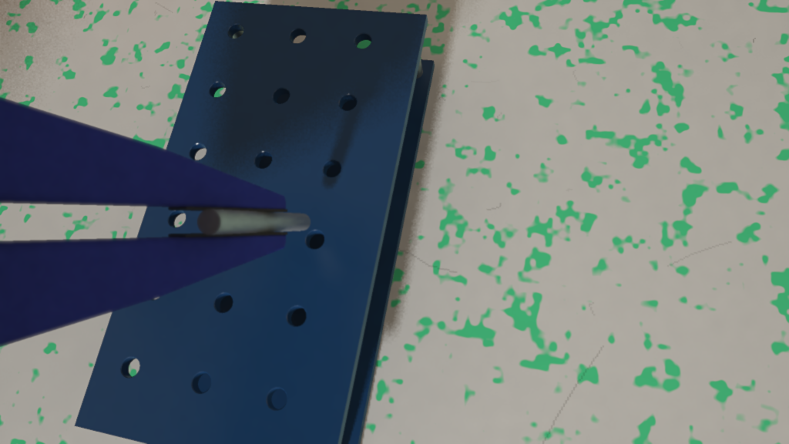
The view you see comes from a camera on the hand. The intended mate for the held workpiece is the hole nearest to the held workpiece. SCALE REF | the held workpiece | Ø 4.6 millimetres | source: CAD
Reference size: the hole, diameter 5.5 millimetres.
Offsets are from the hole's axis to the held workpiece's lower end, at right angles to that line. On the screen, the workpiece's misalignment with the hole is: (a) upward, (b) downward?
(a) upward
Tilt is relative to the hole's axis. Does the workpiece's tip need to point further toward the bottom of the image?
Yes
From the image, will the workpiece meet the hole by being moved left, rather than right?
No
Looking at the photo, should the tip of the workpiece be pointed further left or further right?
It should be pointed further left.
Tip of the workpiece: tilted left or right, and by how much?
Right by 2°
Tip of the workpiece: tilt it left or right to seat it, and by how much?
Left by 2°
